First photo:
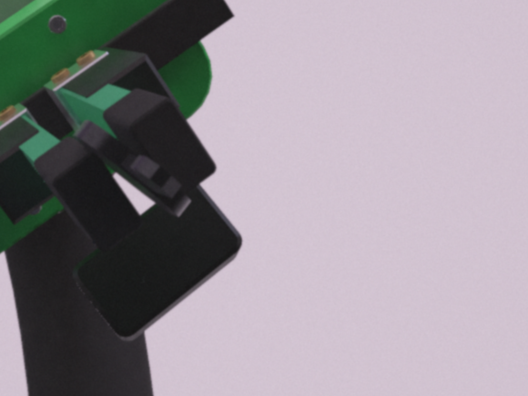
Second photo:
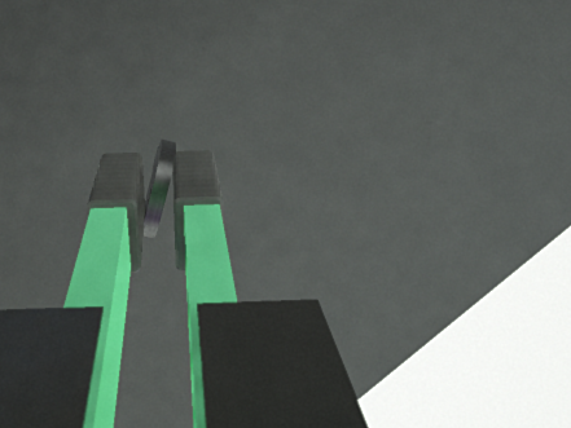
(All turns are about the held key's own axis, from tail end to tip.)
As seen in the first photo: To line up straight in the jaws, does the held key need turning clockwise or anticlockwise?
clockwise
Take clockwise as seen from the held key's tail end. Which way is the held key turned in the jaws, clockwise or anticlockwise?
clockwise
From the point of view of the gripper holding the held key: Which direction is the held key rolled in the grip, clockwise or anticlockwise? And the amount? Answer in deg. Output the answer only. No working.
16.1 degrees clockwise
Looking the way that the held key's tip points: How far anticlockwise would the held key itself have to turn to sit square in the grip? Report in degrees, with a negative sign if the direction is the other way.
+16.1
